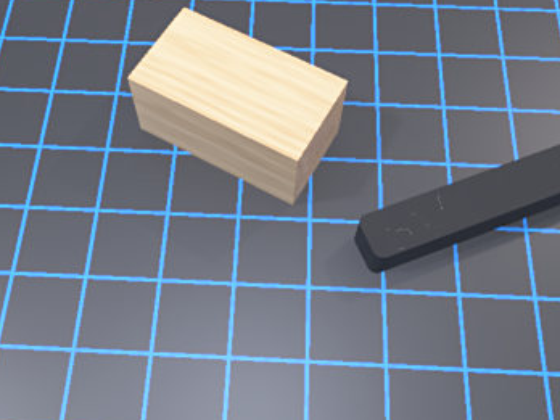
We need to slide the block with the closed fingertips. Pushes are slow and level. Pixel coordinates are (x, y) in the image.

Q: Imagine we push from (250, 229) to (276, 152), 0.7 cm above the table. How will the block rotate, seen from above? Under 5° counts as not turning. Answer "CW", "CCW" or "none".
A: CCW
